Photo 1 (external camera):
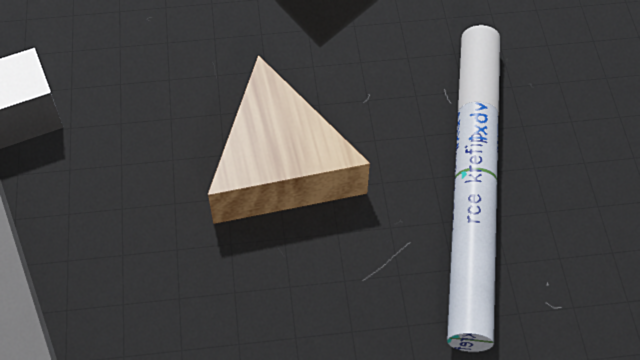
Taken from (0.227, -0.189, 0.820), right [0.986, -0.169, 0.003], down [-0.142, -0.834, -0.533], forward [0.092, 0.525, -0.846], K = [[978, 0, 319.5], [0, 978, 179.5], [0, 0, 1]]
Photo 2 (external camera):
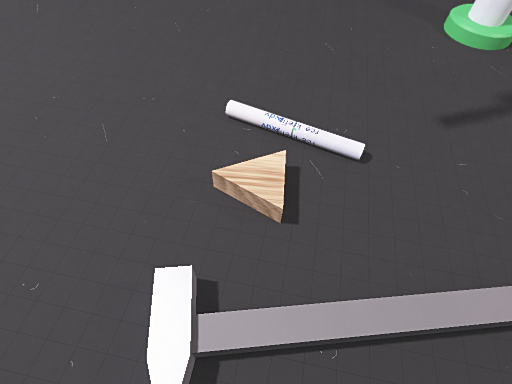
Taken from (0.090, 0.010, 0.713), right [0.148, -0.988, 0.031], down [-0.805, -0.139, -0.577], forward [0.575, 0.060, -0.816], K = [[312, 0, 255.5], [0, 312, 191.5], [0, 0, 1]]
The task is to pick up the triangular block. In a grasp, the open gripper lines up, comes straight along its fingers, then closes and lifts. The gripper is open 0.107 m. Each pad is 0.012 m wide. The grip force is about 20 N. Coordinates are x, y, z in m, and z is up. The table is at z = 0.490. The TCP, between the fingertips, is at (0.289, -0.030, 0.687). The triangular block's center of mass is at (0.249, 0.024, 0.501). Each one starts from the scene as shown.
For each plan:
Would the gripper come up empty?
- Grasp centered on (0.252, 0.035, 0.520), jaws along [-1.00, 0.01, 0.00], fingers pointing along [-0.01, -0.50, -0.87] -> Yes
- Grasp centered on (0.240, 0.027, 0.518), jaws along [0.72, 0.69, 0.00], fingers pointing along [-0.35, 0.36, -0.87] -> Yes
